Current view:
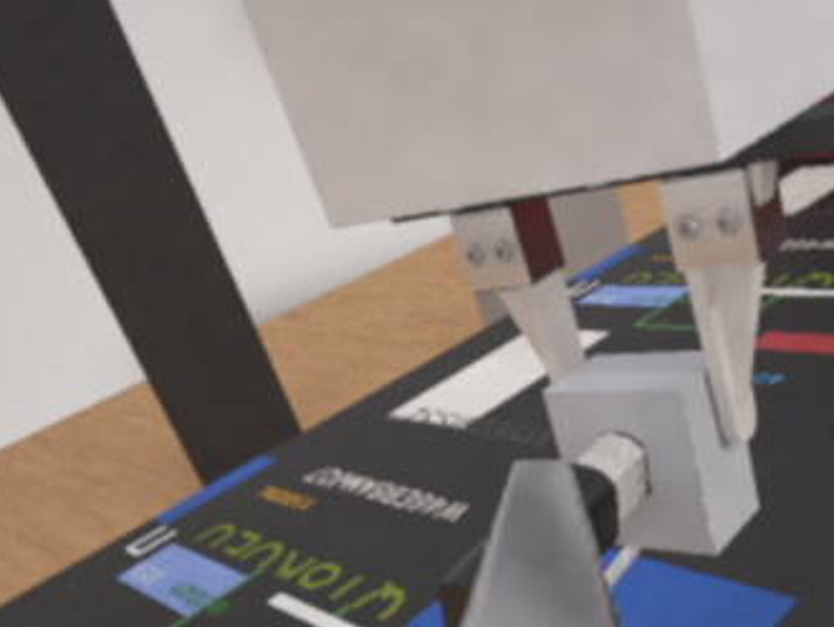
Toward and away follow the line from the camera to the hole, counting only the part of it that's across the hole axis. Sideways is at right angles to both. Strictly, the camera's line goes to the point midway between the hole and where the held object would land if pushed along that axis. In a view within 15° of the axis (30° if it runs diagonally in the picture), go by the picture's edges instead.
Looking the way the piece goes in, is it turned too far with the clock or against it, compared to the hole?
With it
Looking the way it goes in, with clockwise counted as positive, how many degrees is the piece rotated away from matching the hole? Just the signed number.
+14
